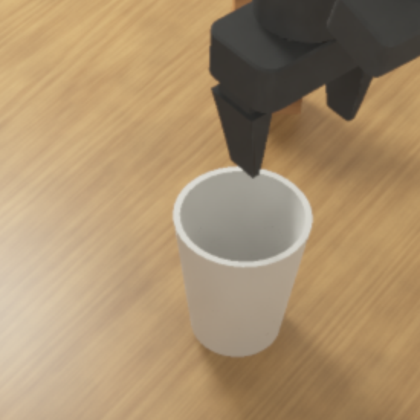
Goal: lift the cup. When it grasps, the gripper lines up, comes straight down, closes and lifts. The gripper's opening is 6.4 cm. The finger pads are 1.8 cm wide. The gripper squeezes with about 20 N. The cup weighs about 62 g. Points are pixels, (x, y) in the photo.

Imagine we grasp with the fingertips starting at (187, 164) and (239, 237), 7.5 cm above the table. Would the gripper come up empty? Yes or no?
No
